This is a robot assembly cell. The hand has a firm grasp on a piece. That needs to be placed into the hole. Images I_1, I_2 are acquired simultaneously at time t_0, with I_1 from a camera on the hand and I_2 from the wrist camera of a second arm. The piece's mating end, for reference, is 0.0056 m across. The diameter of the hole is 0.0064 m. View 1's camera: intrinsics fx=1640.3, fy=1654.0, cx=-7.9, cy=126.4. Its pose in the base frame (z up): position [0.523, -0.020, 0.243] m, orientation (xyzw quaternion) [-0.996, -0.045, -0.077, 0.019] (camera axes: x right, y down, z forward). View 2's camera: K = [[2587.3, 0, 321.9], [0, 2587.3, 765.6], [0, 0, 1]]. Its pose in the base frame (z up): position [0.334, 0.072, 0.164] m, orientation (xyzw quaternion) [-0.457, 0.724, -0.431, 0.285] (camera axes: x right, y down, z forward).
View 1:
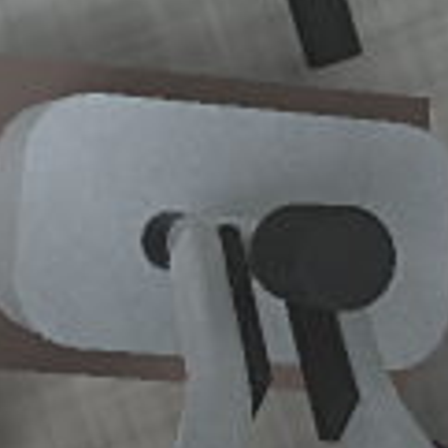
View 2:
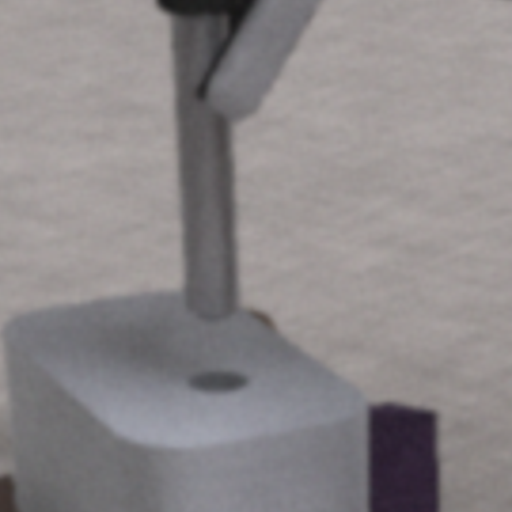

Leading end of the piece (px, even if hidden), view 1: (191, 242)
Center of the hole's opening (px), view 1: (170, 240)
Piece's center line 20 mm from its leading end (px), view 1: (254, 248)
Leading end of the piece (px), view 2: (213, 313)
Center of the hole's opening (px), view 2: (218, 382)
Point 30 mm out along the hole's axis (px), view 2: (206, 86)
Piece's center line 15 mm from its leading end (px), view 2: (206, 166)
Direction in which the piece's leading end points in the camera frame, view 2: [0.03, 0.88, 0.47]
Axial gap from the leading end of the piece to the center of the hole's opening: 0.0072 m
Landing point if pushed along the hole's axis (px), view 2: (216, 381)
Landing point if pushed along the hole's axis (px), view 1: (172, 239)
